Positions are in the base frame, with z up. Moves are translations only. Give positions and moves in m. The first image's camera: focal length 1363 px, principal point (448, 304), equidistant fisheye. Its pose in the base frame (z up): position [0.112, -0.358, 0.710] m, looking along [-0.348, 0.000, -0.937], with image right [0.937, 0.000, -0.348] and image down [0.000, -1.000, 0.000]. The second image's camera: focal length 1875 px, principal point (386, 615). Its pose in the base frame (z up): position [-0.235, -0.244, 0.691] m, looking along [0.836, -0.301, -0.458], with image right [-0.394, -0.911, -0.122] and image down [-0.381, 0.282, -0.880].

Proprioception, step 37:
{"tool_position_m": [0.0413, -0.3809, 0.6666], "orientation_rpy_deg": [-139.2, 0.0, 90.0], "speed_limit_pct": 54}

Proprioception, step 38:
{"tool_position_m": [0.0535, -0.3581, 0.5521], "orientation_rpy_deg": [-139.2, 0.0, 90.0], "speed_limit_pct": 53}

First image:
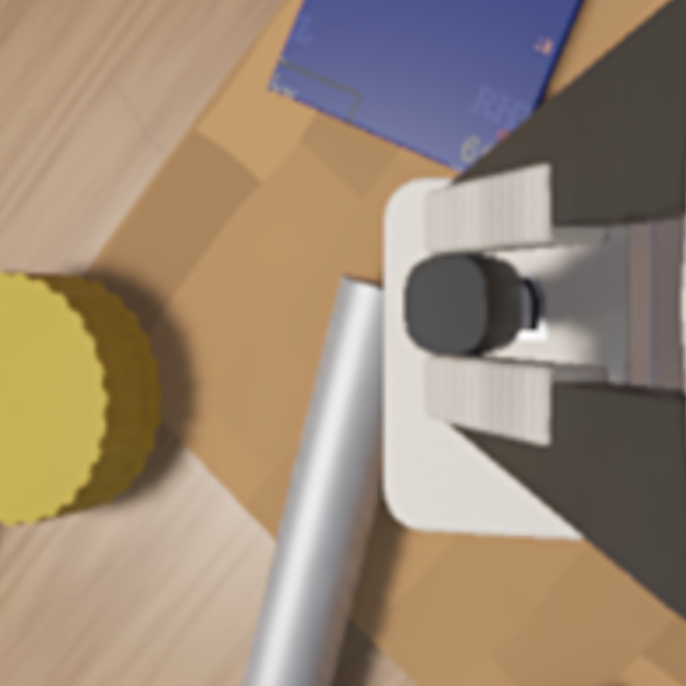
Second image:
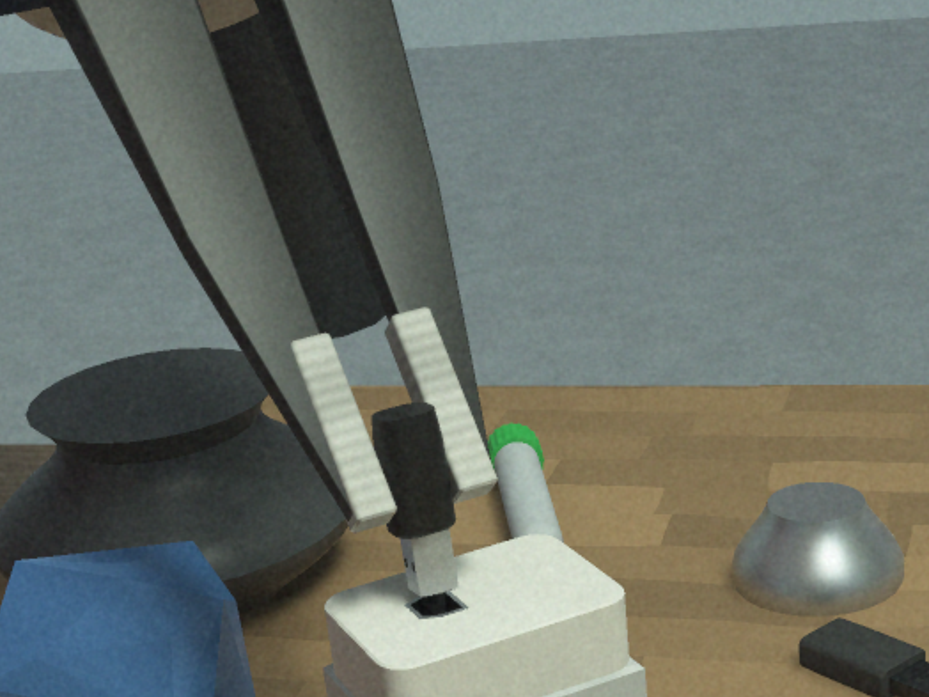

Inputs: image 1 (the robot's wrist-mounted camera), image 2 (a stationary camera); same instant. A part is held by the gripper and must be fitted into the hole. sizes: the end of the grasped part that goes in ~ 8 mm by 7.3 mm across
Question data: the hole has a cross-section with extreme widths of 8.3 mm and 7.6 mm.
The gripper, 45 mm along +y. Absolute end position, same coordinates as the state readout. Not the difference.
[0.0535, -0.3131, 0.5521]

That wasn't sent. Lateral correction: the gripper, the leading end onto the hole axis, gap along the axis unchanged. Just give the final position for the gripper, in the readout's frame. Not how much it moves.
[0.0535, -0.3582, 0.5521]

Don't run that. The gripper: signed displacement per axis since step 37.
[0.0122, 0.0228, -0.1145]
